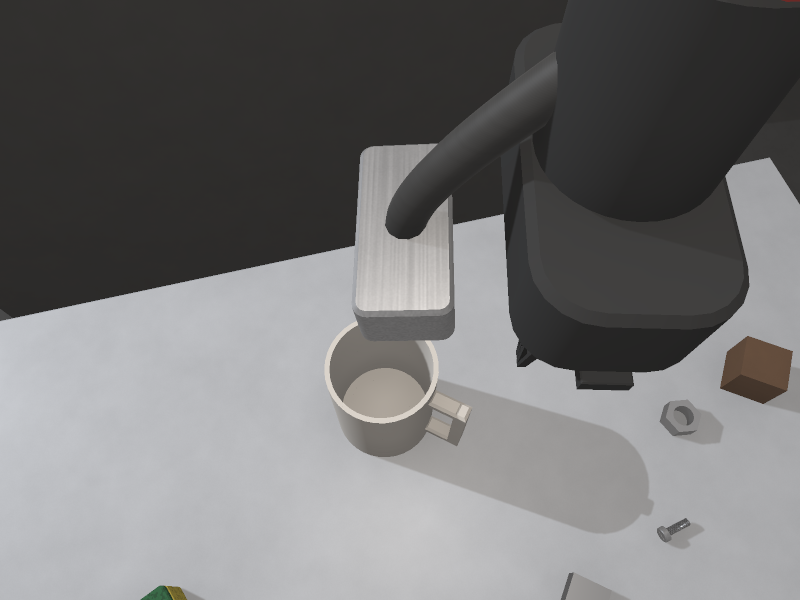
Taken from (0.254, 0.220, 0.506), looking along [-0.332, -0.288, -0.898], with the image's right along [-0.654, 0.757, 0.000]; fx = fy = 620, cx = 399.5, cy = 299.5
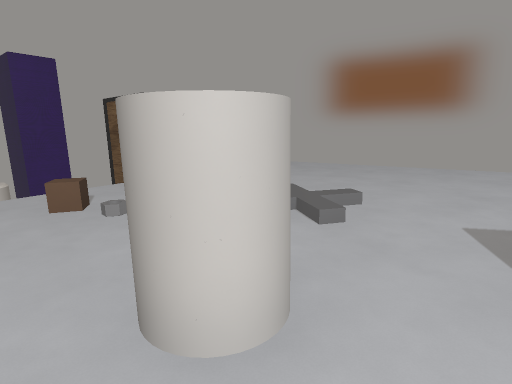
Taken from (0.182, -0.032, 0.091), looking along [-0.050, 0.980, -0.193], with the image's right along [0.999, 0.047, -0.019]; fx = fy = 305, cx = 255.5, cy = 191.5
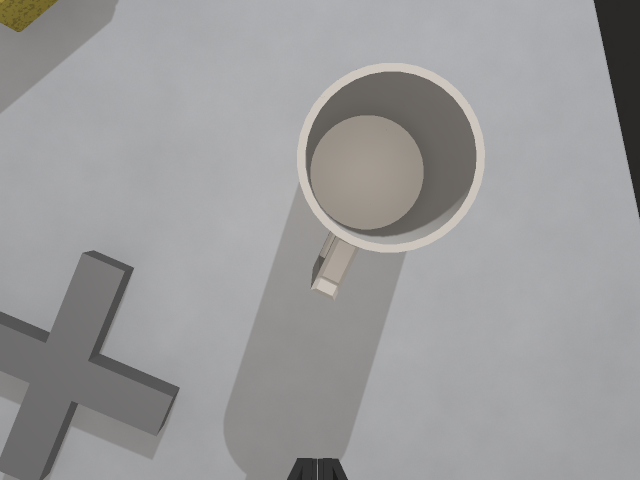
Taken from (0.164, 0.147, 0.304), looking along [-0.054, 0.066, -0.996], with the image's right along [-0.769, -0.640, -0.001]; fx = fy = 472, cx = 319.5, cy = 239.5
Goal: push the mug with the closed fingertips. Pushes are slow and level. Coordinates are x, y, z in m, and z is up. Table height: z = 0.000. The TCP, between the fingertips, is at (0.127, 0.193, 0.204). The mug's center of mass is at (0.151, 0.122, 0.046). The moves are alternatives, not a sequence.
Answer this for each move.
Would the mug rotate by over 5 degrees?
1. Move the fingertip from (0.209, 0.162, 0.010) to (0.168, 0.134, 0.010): No.
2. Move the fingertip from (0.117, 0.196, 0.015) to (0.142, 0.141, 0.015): No.
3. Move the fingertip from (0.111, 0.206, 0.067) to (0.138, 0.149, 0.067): No.
